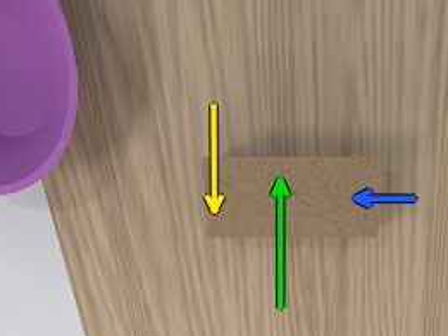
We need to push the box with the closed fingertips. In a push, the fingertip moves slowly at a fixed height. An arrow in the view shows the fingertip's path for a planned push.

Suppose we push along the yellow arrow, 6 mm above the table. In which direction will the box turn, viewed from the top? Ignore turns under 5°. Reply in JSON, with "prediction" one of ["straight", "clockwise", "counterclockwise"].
{"prediction": "counterclockwise"}
